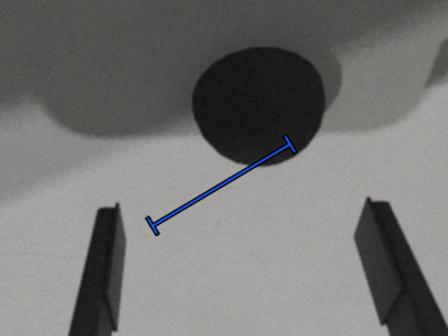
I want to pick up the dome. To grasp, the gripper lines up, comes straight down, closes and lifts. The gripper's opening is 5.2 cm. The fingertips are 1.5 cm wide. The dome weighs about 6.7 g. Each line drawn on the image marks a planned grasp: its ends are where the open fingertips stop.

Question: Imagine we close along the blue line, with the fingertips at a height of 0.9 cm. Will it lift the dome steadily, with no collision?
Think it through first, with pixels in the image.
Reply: Open fingertips: [152, 226] and [290, 144]
Way in: a finger hits the dome at [278, 152].
Answer: No
